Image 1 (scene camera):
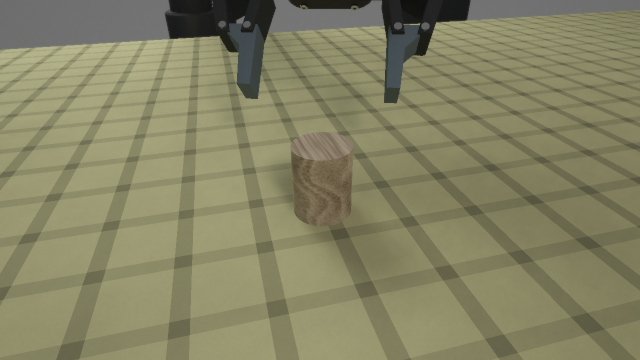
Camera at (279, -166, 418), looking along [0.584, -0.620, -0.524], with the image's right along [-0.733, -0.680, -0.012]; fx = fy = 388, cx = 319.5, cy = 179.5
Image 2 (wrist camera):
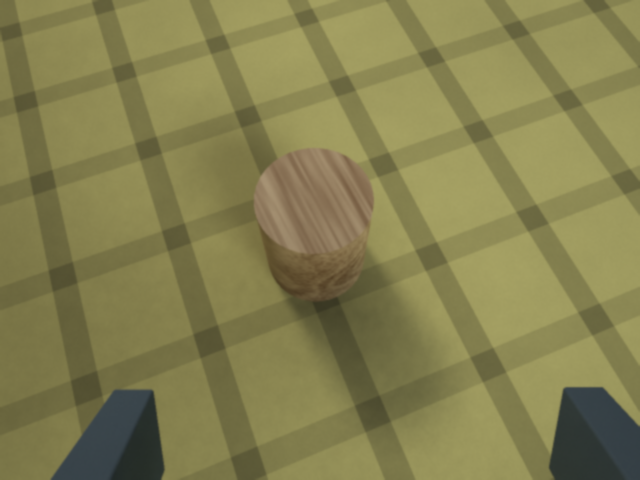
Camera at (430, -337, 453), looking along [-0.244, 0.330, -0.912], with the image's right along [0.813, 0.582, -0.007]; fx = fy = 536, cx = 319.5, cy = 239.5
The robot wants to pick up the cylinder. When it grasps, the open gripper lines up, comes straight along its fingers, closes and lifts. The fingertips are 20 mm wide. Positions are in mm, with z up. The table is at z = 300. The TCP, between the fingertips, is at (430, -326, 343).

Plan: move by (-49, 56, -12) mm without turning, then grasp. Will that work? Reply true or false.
true
